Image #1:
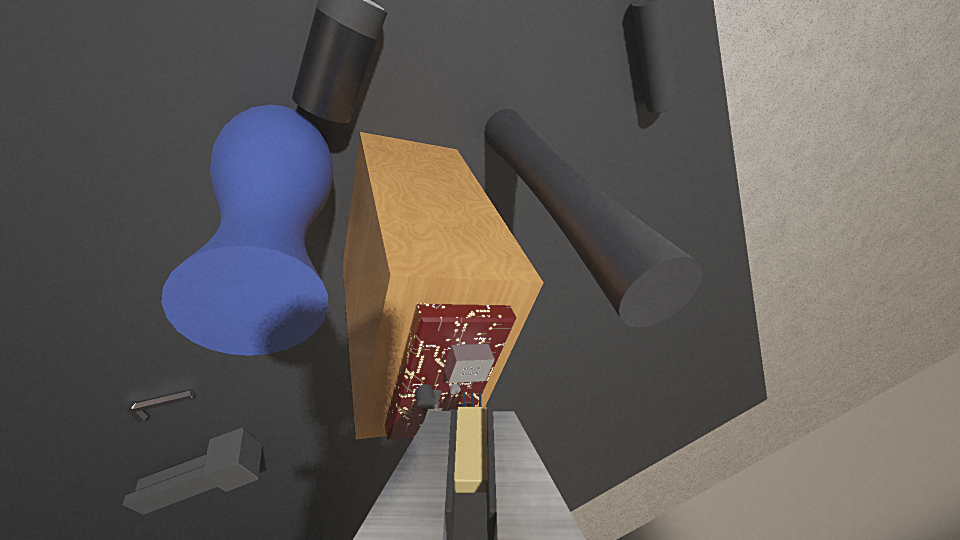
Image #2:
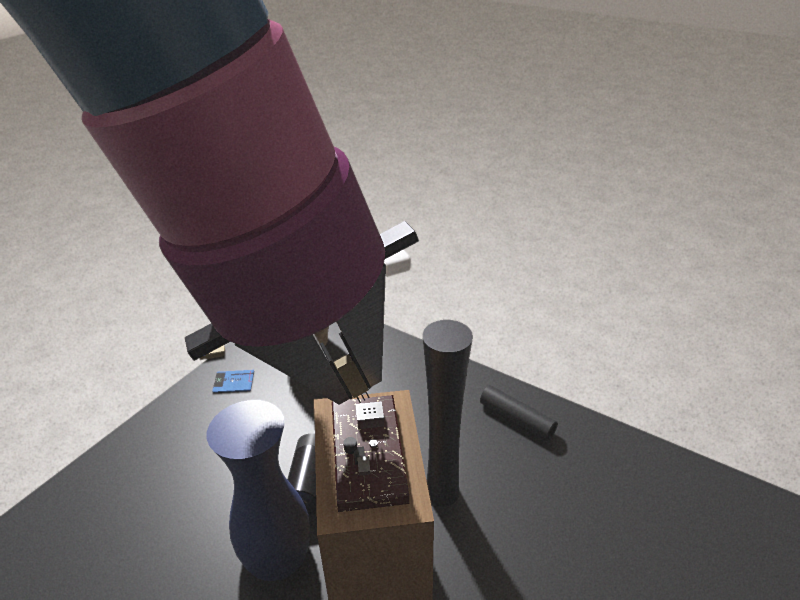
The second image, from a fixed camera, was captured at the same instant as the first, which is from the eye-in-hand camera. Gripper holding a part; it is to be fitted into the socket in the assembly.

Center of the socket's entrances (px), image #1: (471, 371)
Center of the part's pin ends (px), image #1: (472, 396)
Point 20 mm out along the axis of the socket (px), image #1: (490, 423)
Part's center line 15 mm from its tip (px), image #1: (471, 439)
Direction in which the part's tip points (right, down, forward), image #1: [0.00, -0.57, 0.82]
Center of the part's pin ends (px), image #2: (363, 398)
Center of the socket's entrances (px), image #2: (369, 410)
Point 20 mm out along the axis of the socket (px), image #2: (367, 382)
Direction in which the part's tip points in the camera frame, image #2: [0.31, 0.73, 0.61]
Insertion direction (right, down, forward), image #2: [0.02, 0.80, 0.60]
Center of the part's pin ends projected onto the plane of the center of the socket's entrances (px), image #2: (364, 411)
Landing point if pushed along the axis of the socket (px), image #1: (464, 372)
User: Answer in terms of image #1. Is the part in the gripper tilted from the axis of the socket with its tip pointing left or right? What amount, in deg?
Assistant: Right, 16 deg
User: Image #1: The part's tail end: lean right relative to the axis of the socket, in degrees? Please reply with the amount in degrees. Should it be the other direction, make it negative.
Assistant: -16
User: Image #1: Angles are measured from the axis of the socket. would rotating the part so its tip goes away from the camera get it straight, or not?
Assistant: no
